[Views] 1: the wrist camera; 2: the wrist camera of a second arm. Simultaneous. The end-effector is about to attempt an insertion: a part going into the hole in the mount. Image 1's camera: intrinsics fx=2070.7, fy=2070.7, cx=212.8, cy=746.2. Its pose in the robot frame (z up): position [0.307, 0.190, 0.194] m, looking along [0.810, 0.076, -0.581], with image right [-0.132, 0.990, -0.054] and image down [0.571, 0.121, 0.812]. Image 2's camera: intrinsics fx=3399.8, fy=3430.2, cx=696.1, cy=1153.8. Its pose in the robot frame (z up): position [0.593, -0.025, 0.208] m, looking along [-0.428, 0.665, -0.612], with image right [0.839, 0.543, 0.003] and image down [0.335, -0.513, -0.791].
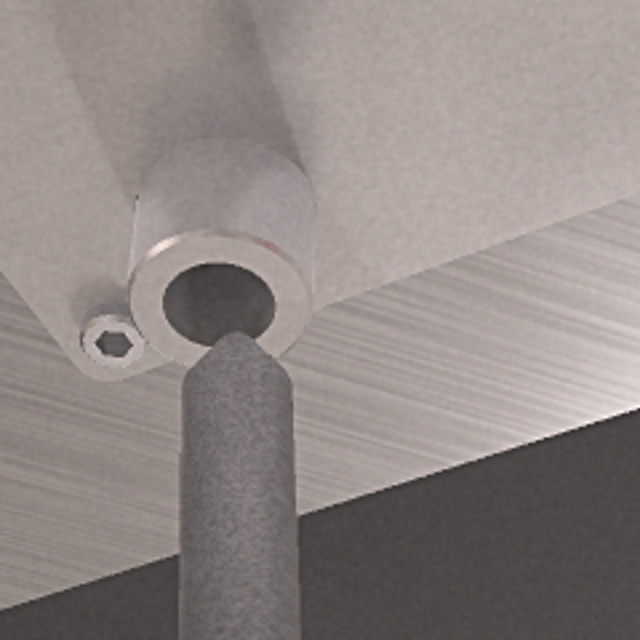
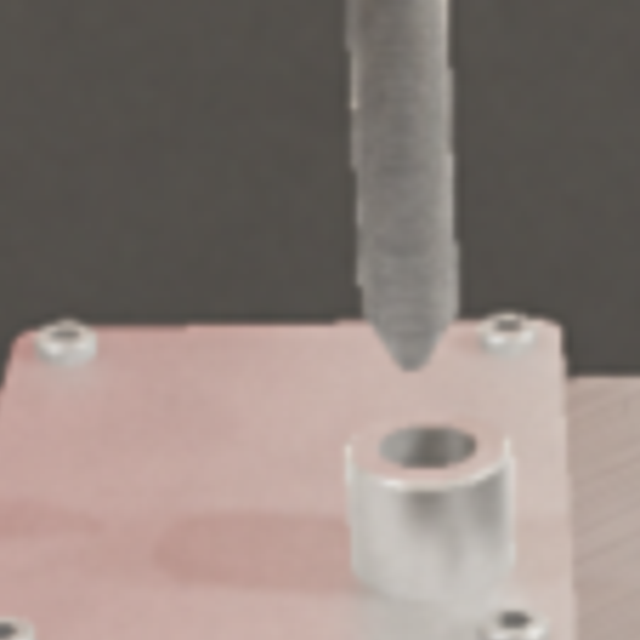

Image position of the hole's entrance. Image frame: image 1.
(219, 306)
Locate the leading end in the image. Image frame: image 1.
(236, 345)
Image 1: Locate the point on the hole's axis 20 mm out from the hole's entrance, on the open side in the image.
(204, 492)
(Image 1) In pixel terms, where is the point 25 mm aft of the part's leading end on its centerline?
(239, 592)
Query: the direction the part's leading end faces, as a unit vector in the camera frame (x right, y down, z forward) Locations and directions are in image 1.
[0.00, -0.80, 0.60]
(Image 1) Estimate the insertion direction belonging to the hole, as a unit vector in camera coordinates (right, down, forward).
[0.05, -0.81, 0.58]
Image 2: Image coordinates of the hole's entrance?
(427, 446)
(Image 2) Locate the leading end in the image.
(411, 365)
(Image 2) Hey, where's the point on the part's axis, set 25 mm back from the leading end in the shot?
(400, 83)
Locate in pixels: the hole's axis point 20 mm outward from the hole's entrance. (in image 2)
(417, 233)
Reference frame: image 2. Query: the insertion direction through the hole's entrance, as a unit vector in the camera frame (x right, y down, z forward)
[0.00, 0.79, 0.61]
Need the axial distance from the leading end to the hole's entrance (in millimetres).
6.7 mm
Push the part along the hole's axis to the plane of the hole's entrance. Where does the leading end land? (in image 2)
(415, 434)
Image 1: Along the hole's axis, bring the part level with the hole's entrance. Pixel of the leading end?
(240, 285)
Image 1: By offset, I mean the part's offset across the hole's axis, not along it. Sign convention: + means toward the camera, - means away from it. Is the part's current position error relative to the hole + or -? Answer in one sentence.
The error is +.
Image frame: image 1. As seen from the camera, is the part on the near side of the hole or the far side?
near
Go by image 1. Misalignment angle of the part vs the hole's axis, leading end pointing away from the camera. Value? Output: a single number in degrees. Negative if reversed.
+1
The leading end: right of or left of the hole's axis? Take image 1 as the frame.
Right
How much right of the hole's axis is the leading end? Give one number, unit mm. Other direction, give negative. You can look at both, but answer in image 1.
+1.6
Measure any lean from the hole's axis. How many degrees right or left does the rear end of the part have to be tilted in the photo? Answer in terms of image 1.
3° left.
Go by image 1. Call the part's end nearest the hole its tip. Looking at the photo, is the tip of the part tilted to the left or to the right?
To the left.
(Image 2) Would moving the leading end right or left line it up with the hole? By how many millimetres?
Right, 1.1 mm
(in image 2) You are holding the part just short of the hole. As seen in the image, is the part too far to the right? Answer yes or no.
No
